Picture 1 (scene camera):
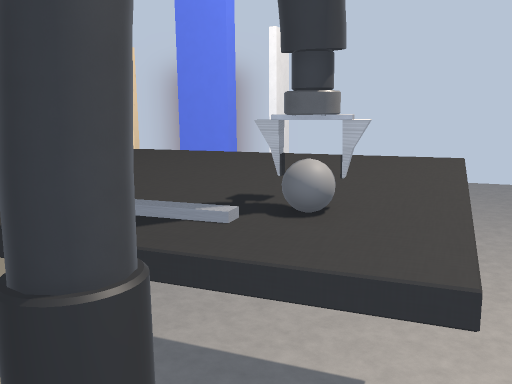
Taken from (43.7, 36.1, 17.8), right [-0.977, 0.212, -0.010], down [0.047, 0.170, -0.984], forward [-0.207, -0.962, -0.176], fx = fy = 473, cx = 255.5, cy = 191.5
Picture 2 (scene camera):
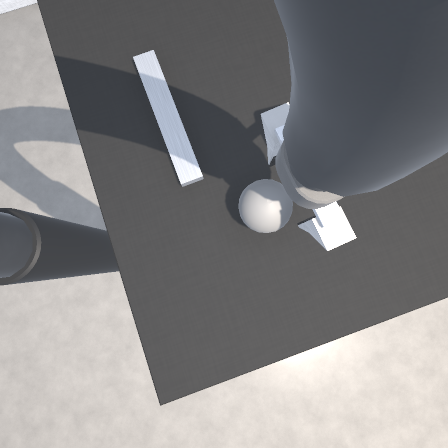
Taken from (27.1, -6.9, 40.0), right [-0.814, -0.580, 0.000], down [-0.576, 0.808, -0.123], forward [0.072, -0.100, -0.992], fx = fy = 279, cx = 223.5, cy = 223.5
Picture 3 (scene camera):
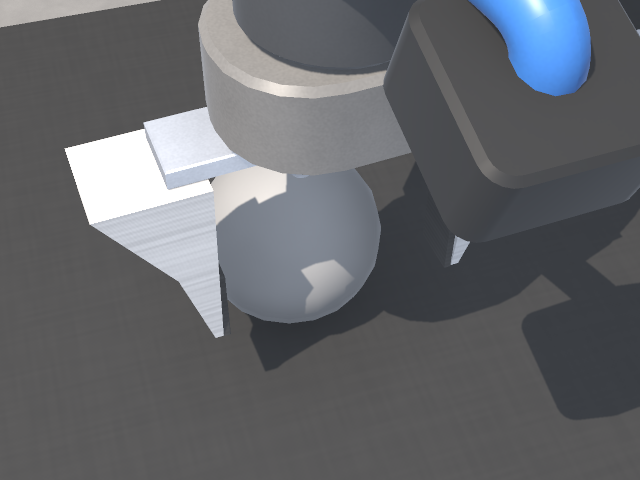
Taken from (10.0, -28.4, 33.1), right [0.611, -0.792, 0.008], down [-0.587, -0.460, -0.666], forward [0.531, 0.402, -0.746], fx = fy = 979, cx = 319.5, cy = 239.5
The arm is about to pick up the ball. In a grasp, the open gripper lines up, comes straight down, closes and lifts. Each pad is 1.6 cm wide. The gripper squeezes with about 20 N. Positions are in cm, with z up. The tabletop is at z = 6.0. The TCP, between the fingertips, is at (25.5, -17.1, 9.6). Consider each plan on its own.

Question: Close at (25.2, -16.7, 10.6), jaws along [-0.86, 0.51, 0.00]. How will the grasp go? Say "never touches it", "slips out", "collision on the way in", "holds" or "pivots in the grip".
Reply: slips out

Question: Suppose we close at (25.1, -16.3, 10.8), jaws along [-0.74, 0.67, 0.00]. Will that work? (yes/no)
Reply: no

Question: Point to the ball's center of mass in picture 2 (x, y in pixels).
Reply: (265, 206)

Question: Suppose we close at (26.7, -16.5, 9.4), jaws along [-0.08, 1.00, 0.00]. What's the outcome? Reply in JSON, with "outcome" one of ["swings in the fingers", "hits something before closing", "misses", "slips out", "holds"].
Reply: {"outcome": "hits something before closing"}

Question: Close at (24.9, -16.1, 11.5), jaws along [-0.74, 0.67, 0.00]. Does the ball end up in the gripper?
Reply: No.

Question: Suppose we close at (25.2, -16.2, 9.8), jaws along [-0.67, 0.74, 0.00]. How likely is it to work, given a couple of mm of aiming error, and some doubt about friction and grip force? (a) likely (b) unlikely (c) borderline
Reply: b
